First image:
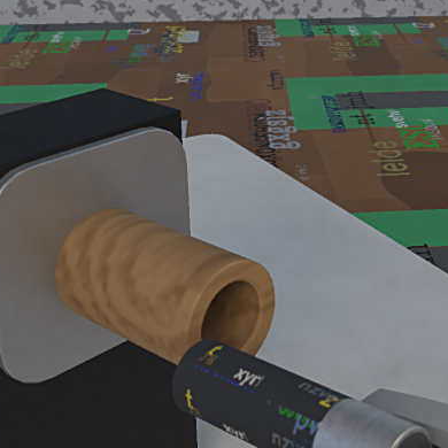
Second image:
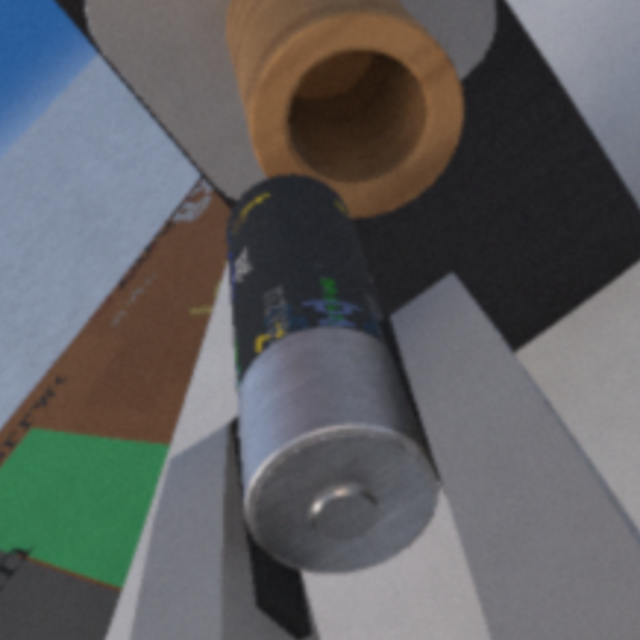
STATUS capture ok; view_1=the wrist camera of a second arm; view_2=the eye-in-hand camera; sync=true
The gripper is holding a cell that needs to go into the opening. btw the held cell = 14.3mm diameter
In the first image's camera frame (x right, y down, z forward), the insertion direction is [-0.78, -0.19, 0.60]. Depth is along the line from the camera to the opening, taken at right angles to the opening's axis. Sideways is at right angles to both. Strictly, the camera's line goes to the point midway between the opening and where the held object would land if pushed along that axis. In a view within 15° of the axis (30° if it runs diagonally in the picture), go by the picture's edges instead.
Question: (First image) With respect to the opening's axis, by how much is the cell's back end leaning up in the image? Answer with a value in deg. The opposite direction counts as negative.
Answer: 2
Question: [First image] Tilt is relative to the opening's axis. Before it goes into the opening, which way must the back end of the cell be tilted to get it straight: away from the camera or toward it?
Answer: The back end must be tilted 2° away from the camera.
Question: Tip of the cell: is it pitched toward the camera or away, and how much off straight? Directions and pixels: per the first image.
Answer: Away, 2°
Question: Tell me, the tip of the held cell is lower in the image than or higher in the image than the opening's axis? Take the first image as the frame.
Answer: Lower
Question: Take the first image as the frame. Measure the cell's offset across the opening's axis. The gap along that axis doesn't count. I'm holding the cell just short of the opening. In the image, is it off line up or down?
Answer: down
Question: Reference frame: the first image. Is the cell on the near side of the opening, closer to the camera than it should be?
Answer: Yes
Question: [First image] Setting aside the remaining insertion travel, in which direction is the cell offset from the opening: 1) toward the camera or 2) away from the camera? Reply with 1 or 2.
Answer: 1
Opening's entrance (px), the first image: [233, 320]
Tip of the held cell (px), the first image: [199, 374]
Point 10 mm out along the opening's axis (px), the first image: [268, 336]
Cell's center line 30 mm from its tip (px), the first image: [315, 428]
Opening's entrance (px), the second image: [359, 119]
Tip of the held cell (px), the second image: [288, 230]
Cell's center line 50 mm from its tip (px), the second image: [343, 506]
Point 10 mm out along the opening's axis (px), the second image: [376, 151]
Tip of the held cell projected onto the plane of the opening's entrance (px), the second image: [284, 213]
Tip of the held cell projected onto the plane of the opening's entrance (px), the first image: [182, 366]
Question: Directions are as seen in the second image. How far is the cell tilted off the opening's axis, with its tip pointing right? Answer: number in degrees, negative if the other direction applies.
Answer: 1
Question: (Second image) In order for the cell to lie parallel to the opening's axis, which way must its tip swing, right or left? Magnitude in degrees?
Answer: Left, 1°
